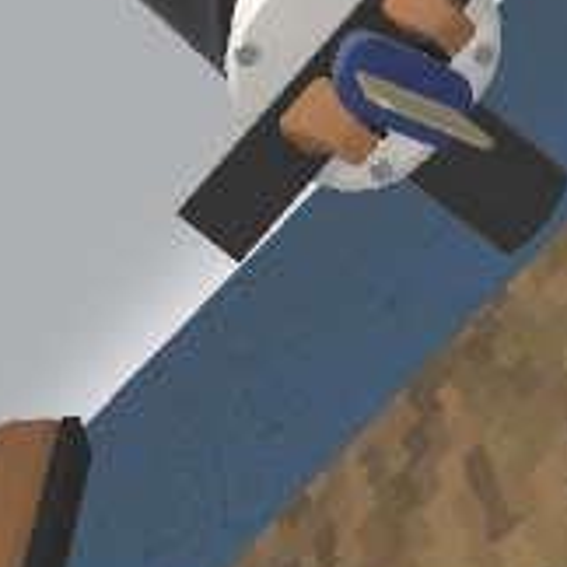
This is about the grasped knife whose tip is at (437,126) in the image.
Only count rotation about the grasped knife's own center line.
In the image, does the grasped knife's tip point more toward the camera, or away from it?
Toward
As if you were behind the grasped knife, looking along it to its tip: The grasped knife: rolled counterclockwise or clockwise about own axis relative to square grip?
Clockwise
